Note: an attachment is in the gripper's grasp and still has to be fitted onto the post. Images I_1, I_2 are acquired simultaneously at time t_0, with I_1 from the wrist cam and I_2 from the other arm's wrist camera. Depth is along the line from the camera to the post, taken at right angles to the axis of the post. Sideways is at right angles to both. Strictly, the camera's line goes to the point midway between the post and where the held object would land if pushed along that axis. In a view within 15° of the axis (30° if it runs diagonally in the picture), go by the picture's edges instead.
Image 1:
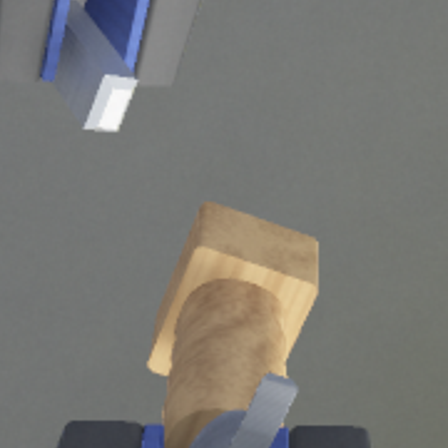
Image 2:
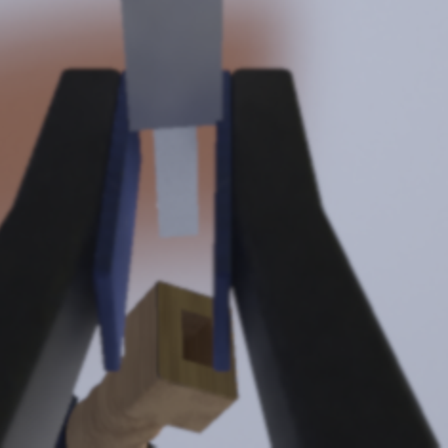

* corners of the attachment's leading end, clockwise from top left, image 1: x=203, y=197, x=320, y=238, x=266, y=354, x=154, y=317
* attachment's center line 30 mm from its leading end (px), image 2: x=101, y=434

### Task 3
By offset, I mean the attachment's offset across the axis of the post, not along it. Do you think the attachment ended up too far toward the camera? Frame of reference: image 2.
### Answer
No

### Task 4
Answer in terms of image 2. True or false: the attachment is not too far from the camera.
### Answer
False
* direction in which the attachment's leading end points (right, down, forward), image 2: [0.53, -0.68, -0.50]
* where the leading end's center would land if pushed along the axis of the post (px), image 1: x=125, y=127

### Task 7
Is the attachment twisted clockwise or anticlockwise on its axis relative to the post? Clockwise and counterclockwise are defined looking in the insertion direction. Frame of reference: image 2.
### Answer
anticlockwise
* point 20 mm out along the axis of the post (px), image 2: x=180, y=310
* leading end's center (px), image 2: x=197, y=338
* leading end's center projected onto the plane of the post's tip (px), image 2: x=195, y=200
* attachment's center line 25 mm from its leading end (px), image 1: x=223, y=414

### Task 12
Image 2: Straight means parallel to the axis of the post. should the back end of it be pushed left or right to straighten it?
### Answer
right

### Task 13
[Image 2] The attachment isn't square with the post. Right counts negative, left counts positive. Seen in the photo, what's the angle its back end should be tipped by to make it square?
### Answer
-31°
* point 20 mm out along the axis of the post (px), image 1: x=184, y=204
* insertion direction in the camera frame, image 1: [-0.49, -0.63, 0.60]

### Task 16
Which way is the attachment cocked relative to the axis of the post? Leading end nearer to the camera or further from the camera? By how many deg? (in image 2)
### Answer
further, 1 deg
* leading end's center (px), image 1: x=235, y=278
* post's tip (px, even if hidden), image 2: x=177, y=216
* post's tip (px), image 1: x=114, y=109

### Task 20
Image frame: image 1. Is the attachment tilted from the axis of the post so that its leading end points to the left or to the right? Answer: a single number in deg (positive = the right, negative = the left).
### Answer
20

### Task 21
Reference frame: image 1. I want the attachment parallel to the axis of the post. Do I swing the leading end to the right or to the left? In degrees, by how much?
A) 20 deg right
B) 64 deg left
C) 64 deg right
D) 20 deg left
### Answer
D
